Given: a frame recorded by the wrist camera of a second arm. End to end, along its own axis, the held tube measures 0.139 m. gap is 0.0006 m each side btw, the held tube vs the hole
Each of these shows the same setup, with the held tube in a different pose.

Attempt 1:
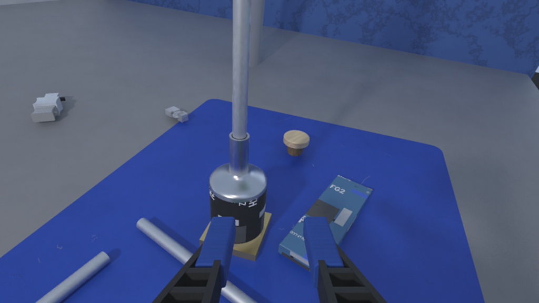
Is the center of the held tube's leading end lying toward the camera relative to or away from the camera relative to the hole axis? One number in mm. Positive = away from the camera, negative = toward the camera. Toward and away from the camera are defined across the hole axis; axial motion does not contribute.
0.0
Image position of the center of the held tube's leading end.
x=239, y=135
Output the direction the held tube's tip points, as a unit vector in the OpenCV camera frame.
[-0.07, 0.83, 0.55]

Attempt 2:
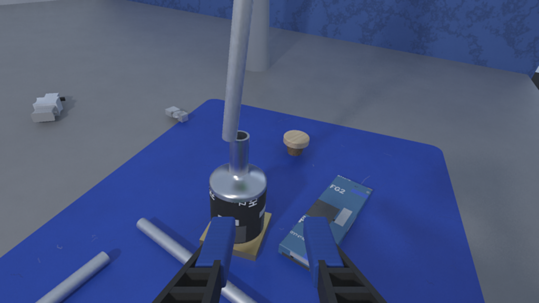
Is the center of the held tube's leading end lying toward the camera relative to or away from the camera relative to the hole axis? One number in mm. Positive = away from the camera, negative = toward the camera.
-8.2
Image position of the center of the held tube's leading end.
x=229, y=137
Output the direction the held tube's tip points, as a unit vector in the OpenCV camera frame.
[-0.16, 0.78, 0.60]

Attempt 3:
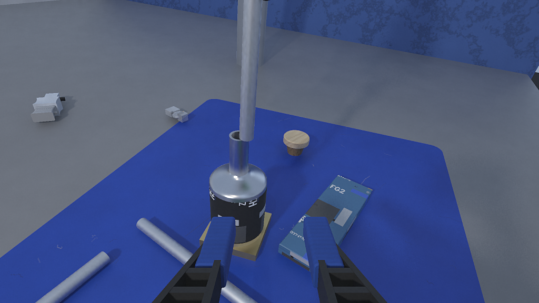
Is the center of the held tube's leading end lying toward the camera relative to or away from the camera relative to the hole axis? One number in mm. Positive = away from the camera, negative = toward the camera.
-3.4
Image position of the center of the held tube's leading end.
x=246, y=137
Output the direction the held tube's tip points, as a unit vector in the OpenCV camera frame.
[-0.08, 0.82, 0.57]

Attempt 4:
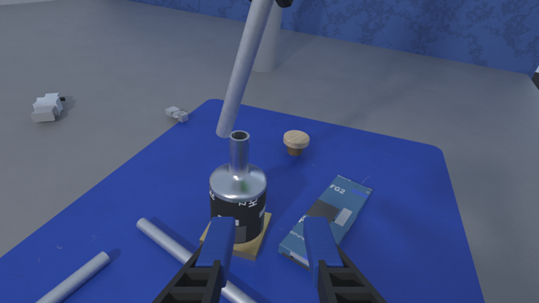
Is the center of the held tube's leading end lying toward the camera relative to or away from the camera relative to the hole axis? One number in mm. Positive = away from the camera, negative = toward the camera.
-6.1
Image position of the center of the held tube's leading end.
x=223, y=132
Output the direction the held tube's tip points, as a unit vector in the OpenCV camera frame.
[-0.32, 0.67, 0.67]

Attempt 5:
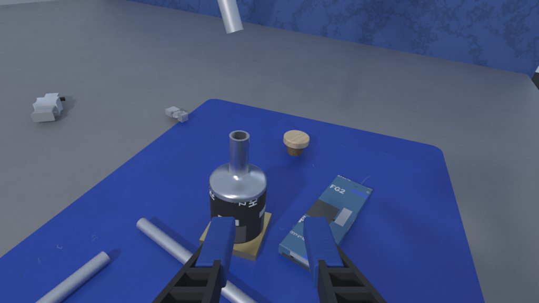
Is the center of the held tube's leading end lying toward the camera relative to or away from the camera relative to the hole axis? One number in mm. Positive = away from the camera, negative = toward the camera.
2.7
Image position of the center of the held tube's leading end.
x=235, y=31
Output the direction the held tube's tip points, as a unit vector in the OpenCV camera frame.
[0.24, 0.90, 0.36]
